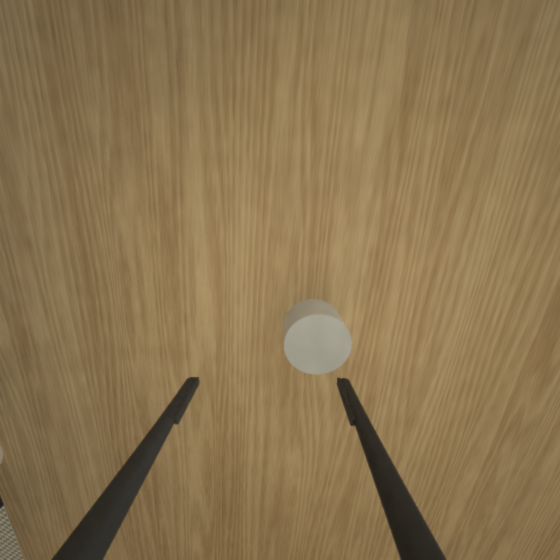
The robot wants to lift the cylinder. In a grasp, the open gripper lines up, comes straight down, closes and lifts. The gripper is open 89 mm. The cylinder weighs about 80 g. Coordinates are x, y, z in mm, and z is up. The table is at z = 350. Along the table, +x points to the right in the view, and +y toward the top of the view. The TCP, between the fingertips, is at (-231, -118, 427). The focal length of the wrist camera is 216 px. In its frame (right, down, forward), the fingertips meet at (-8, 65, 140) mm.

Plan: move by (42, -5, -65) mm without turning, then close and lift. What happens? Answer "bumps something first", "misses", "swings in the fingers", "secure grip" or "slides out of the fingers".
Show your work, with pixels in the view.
Open fingertips: (269, 336) and (364, 336)
Their height above the table: 12 mm
Way in: clear.
The fingers overlap it by 23 mm from their tips.
Width at the pads: 55 mm
Once gripped, the pads press on it about 5° from head-on.
Weight: about 80 g
Center of mass: (314, 334), 5 mm horizontally from the middle of where it's gripped
The pads can hold that.
Answer: secure grip

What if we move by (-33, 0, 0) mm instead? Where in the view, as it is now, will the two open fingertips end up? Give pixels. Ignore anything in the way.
(149, 379) and (285, 380)

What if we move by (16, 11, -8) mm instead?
(225, 357) and (358, 358)

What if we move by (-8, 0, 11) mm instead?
(179, 392) and (327, 393)

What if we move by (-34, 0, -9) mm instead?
(156, 369) and (284, 370)
